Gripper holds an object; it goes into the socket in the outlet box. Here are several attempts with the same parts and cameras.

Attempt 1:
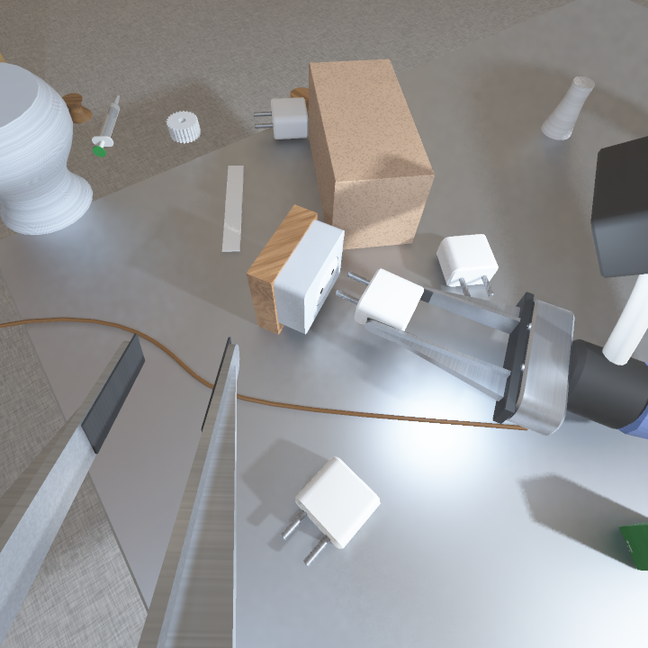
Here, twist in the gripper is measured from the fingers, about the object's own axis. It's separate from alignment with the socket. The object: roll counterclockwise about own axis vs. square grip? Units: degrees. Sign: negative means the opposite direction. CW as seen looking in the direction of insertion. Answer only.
4
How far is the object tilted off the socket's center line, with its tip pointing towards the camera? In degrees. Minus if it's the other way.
-1
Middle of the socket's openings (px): x=327, y=281

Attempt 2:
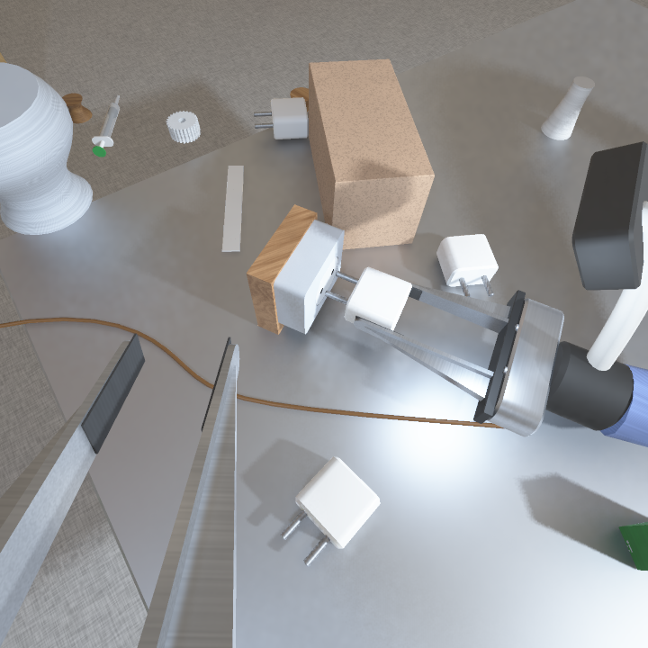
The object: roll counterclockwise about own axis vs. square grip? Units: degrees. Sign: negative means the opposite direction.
0
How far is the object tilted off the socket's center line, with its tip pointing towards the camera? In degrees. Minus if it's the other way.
0
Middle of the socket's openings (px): x=327, y=281

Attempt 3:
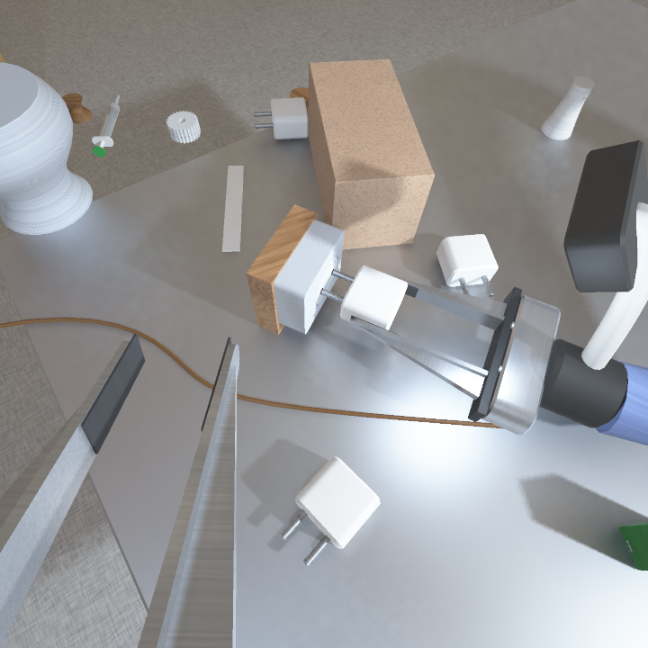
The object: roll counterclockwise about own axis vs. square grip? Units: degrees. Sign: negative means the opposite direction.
-3
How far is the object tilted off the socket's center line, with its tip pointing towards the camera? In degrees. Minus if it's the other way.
0
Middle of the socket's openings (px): x=327, y=281

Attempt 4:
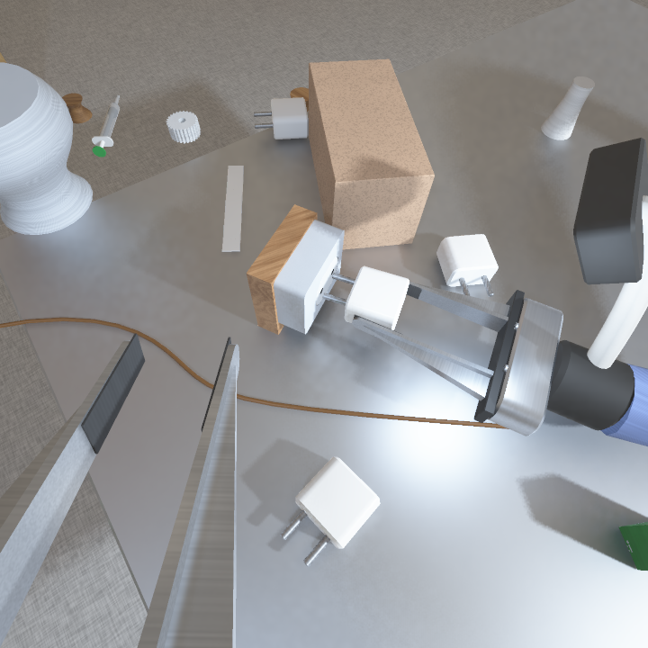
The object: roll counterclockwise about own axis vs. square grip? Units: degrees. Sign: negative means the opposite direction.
1
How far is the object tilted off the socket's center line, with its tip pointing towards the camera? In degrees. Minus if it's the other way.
0
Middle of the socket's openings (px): x=327, y=281

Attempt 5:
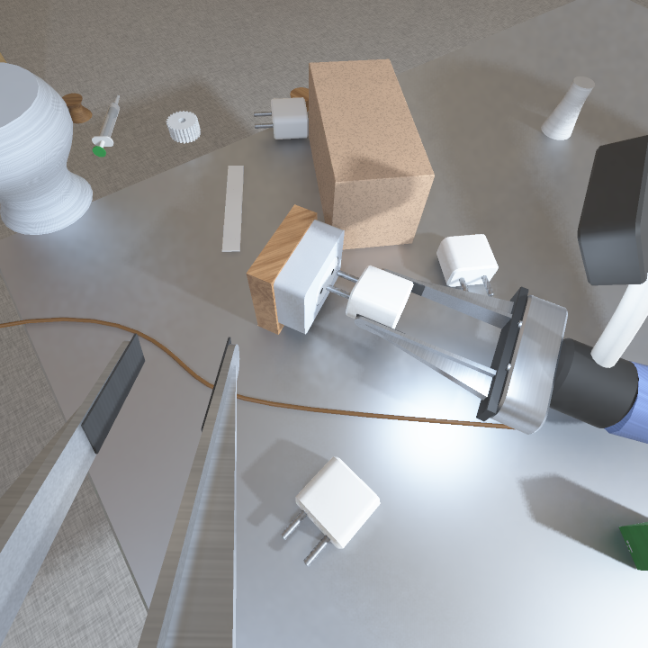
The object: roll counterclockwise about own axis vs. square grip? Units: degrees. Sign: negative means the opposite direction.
-16
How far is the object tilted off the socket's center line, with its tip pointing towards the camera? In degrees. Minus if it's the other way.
0
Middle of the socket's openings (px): x=327, y=281
